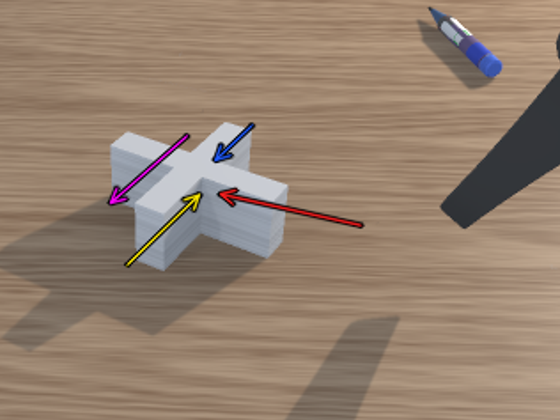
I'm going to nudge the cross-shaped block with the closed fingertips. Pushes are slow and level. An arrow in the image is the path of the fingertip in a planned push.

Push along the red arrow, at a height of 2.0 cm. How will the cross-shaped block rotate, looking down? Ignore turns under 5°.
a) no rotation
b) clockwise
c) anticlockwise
a
